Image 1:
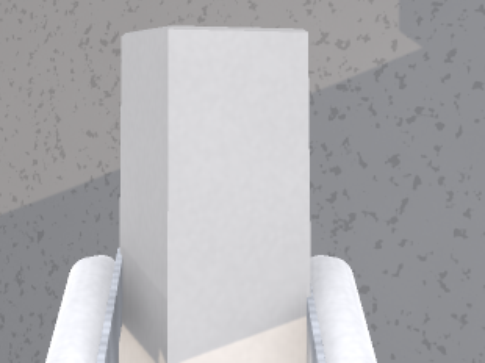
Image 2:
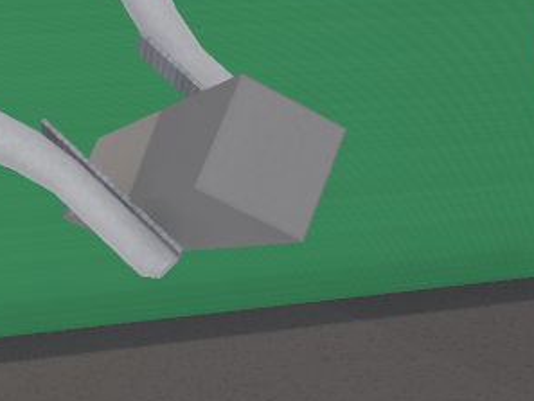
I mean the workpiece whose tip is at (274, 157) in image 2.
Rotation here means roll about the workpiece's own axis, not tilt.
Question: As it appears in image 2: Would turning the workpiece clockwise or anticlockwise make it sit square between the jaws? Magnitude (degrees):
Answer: 22.6° clockwise
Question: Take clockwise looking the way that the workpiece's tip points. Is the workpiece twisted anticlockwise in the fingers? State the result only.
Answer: No
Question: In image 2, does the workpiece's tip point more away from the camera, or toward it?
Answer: Toward
